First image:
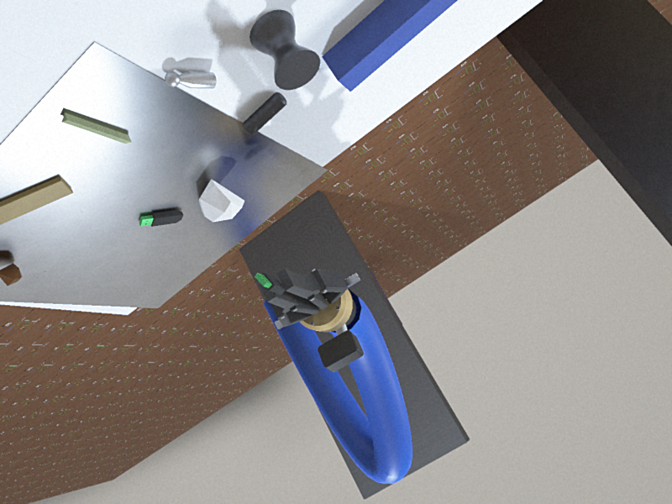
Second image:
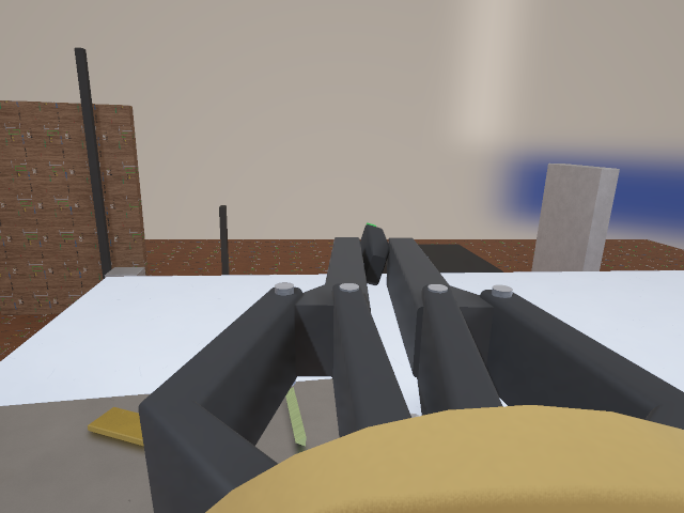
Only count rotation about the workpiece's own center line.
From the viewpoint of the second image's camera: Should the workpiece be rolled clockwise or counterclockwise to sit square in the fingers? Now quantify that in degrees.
16° counterclockwise

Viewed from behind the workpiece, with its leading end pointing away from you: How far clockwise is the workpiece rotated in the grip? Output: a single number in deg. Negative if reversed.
16

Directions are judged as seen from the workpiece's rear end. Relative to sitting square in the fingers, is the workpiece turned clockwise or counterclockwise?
Clockwise
